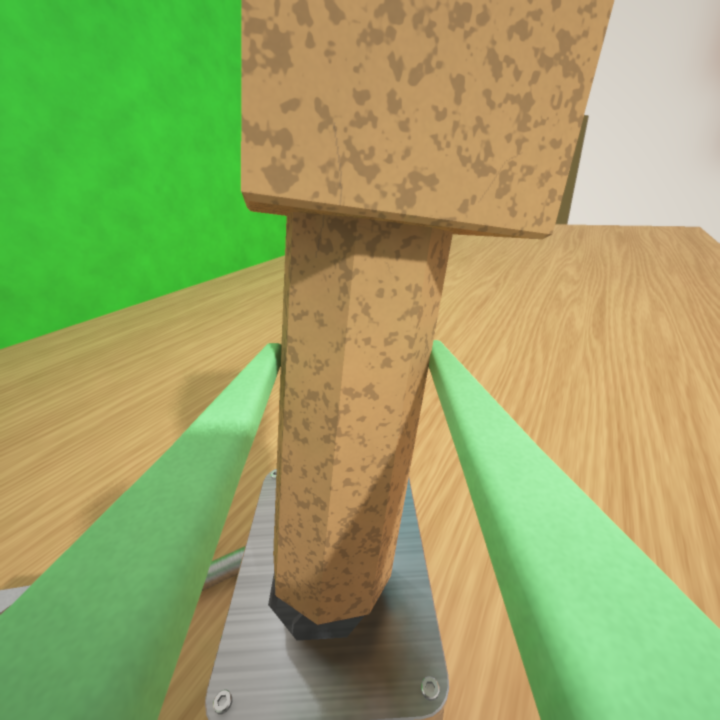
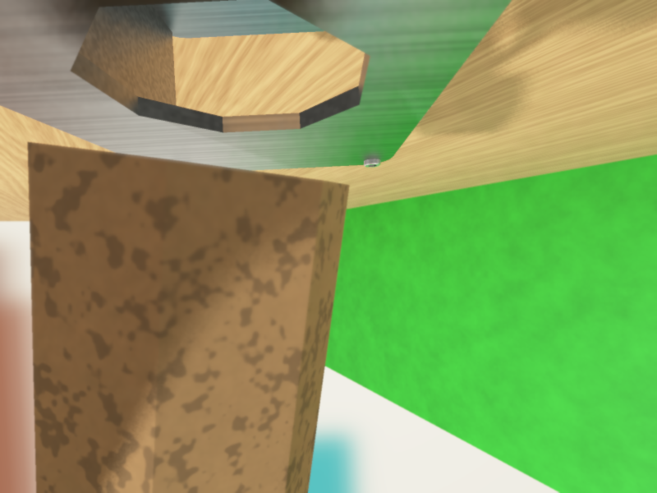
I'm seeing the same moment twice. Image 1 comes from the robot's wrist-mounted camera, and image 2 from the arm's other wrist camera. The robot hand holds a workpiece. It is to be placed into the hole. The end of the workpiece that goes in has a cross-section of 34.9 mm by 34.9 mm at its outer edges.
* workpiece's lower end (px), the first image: [331, 564]
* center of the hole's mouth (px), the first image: [325, 578]
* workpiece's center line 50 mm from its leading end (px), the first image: [346, 424]
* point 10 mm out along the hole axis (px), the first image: [321, 559]
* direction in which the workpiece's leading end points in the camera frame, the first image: [-0.11, 0.94, 0.32]
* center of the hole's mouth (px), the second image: [236, 90]
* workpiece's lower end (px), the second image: [211, 167]
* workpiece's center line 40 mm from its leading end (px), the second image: [193, 433]
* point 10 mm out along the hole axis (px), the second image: [240, 162]
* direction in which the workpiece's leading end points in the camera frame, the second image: [0.13, -0.98, -0.17]
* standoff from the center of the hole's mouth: 11.0 mm
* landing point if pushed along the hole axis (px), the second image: [206, 83]
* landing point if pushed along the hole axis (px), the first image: [334, 585]

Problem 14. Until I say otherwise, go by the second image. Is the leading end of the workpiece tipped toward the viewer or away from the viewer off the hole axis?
toward

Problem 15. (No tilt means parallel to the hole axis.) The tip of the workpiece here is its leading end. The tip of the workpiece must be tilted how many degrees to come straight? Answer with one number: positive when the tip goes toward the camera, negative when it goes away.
-11.4°

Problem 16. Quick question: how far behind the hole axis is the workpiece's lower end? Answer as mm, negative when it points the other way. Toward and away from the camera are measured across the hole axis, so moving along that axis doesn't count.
-1.6

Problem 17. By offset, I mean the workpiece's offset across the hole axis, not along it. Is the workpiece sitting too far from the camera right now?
No

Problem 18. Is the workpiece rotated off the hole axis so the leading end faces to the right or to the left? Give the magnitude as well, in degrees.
right, 7.1°

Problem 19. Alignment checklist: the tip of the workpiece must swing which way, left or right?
left

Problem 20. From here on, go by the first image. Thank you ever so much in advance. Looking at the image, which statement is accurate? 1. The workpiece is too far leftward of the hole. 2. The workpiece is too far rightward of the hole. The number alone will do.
2

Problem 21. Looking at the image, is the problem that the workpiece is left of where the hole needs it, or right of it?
It's right of it.

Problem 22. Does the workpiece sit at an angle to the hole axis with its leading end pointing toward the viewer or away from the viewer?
toward
